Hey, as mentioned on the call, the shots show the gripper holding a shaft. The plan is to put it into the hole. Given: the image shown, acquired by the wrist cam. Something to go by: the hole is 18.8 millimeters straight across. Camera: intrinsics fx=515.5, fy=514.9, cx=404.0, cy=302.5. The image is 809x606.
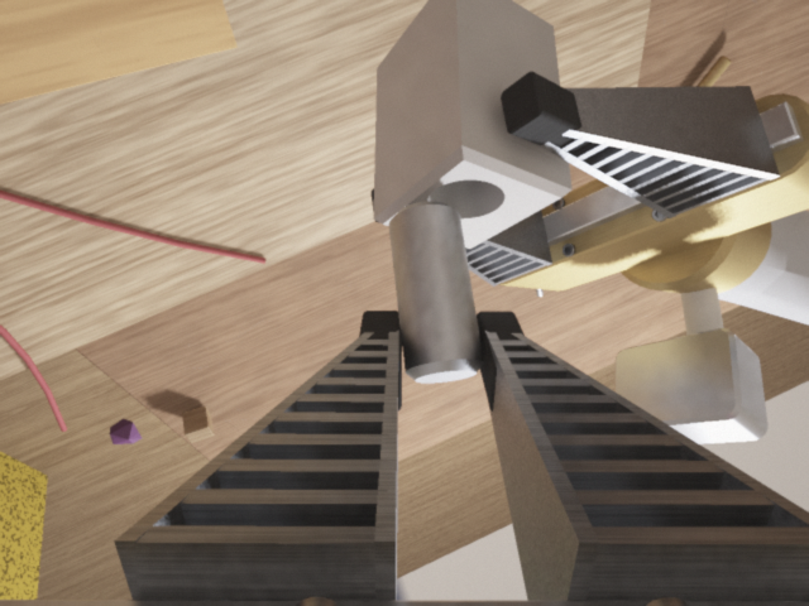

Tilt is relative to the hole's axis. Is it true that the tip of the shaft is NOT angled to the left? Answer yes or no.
no
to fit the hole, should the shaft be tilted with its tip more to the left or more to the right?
right
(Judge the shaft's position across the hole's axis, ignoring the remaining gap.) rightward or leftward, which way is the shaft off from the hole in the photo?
leftward
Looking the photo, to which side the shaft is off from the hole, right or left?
Left
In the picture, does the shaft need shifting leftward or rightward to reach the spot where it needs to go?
It needs shifting rightward.
